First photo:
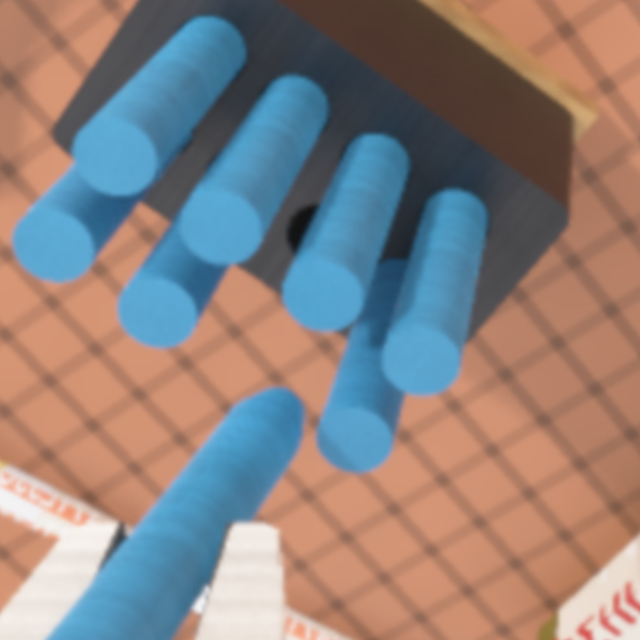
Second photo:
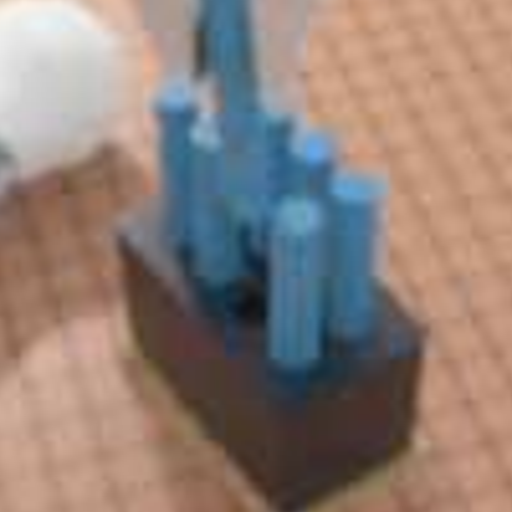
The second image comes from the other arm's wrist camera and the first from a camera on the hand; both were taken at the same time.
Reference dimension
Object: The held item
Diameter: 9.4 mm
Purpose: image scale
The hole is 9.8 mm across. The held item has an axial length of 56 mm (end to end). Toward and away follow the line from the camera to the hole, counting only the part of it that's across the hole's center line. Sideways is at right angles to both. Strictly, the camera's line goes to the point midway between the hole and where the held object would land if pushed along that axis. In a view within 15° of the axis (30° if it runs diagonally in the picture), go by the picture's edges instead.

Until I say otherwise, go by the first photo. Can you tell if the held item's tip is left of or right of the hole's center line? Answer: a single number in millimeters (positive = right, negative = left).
4
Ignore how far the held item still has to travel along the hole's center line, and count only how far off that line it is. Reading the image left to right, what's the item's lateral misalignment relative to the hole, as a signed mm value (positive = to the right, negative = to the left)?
+4 mm
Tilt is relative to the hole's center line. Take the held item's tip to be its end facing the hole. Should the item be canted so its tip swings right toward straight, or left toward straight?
Left
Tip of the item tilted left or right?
Right
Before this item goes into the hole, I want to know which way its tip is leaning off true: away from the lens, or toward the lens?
Away from the lens
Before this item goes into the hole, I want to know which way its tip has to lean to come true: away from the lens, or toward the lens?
Toward the lens
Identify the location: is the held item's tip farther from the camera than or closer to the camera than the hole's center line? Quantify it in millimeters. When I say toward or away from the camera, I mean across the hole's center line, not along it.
6 mm farther
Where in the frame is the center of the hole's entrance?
(321, 236)
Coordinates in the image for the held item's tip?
(280, 410)
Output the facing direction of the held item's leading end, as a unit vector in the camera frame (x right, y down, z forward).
[0.14, -0.27, 0.95]
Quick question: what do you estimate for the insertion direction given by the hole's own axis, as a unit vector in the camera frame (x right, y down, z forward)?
[0.03, -0.37, 0.93]
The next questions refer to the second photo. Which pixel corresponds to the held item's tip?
(250, 212)
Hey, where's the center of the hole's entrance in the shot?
(256, 306)
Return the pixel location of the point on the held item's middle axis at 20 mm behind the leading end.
(241, 126)
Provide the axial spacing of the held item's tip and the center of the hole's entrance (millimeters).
35
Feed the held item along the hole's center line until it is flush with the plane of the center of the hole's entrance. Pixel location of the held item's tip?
(252, 331)
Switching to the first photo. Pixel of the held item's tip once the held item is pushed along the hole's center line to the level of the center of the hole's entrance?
(333, 278)
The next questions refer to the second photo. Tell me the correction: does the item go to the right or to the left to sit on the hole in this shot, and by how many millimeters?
To the right, 1 millimeter
